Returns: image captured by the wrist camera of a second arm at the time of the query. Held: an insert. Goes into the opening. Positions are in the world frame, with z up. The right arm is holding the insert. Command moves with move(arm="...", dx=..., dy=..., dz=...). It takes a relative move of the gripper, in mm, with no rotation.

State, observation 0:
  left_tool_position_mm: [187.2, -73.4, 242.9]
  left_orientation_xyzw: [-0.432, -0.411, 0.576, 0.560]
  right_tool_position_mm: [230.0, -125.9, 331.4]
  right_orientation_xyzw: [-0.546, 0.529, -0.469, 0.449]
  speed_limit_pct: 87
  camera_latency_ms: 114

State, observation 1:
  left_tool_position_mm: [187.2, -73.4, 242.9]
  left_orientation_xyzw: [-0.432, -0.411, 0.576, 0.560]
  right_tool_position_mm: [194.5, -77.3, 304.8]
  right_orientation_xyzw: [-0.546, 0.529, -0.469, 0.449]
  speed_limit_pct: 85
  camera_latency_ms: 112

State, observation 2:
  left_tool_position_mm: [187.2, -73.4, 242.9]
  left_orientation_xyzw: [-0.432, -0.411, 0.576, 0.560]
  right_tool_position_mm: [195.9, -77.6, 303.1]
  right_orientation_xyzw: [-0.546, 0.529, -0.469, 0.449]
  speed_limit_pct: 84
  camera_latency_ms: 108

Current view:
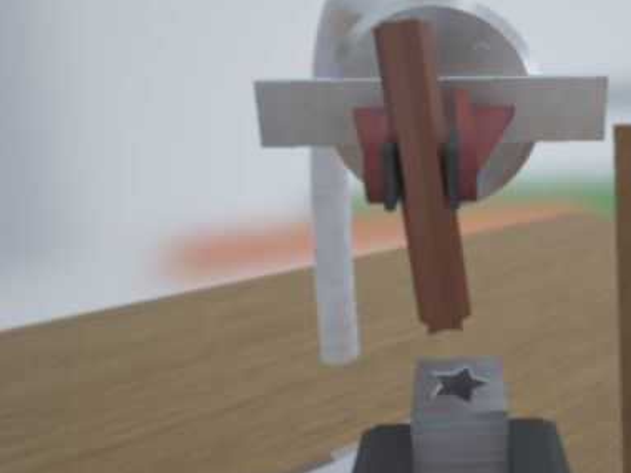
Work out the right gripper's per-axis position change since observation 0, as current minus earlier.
[-34.1, 48.3, -28.3]
